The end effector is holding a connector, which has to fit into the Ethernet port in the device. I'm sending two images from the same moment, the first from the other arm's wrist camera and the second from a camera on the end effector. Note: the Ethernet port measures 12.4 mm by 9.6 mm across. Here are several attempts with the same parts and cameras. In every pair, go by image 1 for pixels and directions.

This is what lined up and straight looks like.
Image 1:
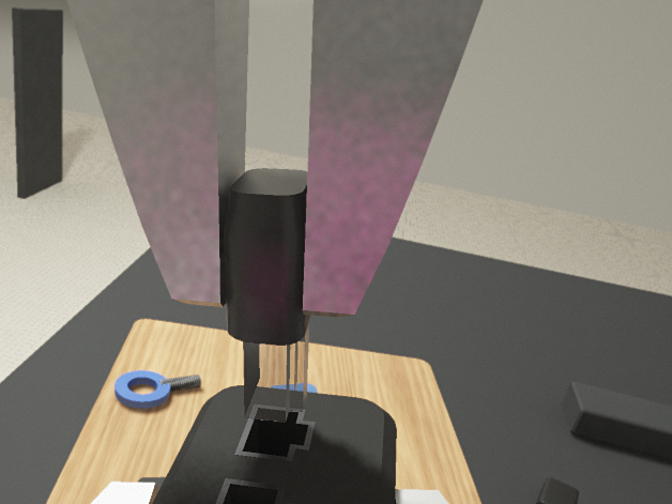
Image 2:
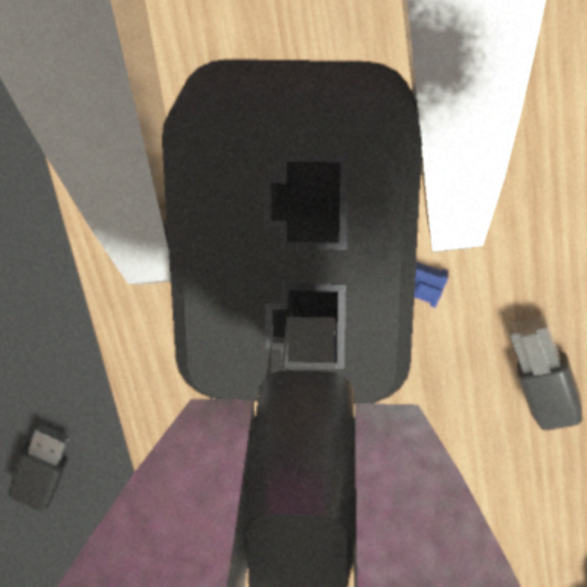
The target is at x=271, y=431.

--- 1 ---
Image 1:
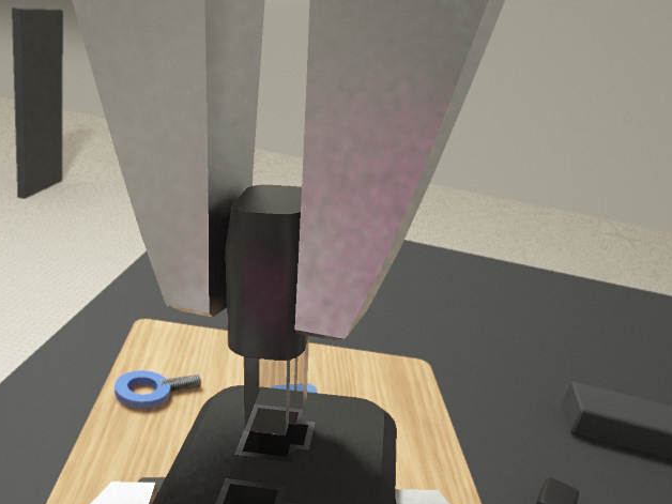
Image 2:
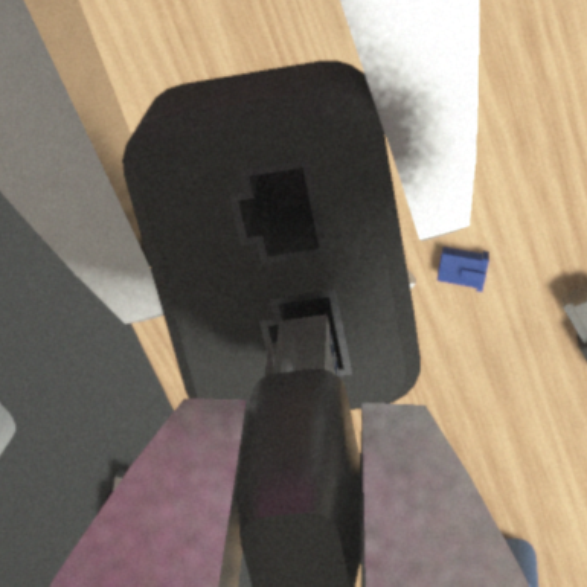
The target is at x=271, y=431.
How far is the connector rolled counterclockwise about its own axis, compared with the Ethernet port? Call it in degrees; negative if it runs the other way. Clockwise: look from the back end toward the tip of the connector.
0

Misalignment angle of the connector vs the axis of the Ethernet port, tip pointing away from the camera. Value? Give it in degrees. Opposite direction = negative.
0
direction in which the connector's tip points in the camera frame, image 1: [-0.01, 0.90, 0.43]

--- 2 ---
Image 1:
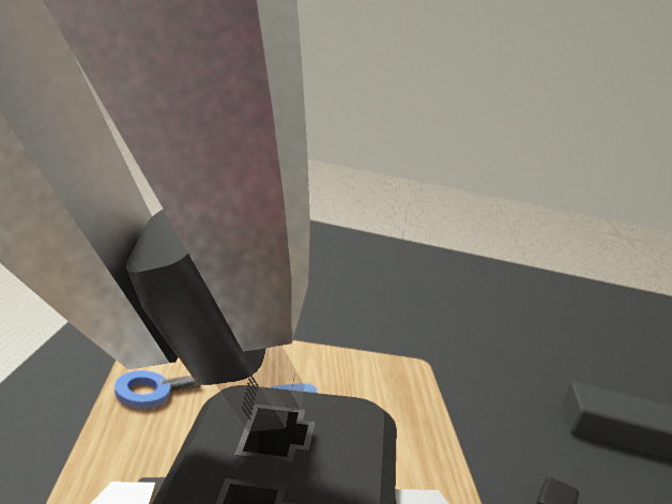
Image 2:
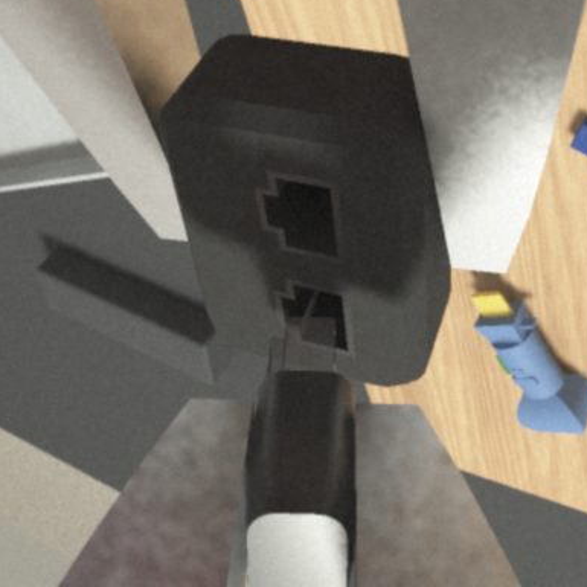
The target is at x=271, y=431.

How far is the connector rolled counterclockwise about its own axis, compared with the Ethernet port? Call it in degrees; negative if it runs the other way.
-2

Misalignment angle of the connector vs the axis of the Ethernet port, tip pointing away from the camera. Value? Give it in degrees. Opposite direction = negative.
15
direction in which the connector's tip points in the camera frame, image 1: [0.37, 0.70, 0.61]

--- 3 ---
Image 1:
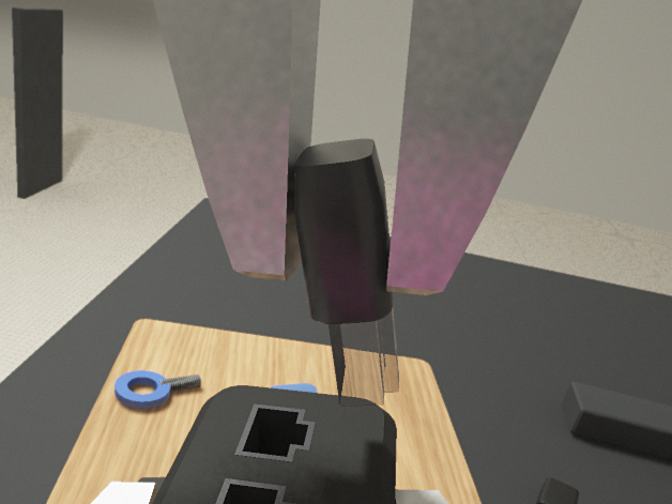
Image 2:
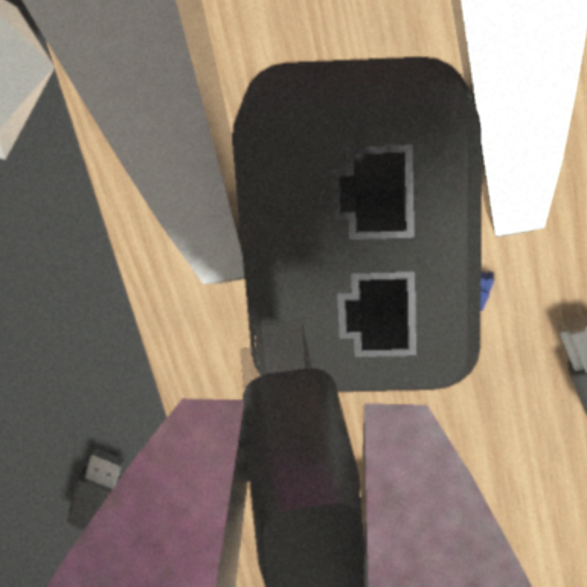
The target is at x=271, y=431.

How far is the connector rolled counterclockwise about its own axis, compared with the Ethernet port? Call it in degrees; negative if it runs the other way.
1

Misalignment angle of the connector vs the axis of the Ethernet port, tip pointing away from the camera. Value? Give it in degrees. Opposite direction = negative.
-1
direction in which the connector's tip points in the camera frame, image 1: [0.16, 0.90, 0.40]

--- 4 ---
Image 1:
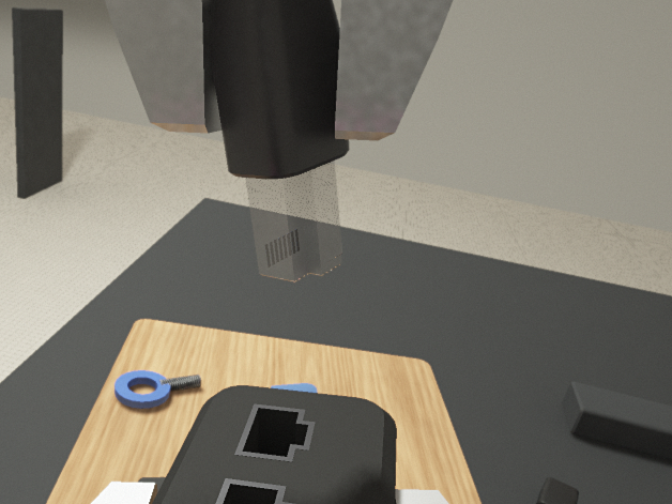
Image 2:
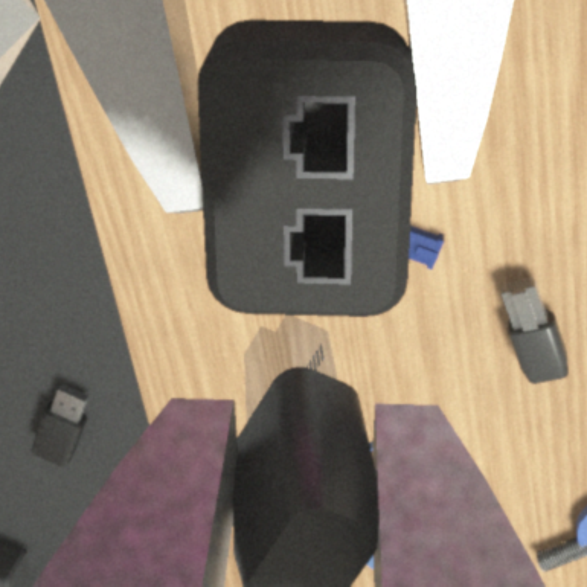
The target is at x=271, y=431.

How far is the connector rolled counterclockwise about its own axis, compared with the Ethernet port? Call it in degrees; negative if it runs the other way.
-29

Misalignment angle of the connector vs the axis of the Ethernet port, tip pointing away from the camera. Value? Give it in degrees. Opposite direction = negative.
-1
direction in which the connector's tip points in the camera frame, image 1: [0.12, 0.90, 0.41]

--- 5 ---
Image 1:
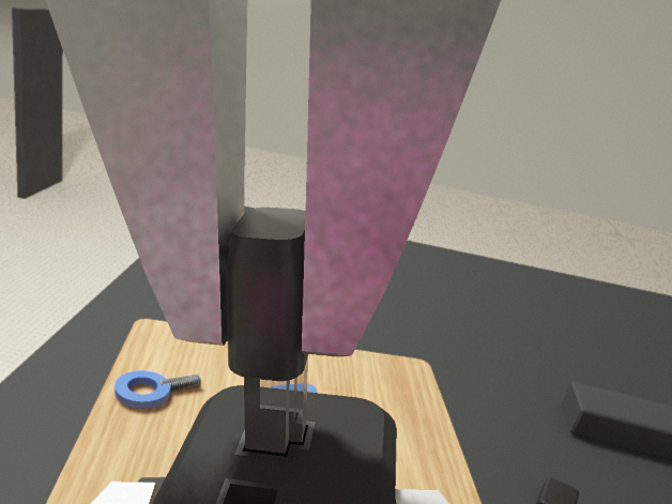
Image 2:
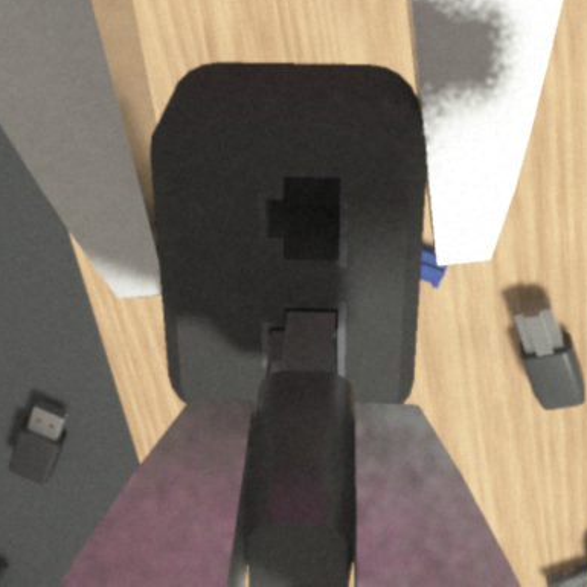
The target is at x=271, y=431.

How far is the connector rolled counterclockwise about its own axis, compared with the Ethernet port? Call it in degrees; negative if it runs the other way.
0

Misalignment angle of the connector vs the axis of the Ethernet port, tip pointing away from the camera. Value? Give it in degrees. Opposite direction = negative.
0
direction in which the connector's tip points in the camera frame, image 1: [-0.01, 0.90, 0.43]
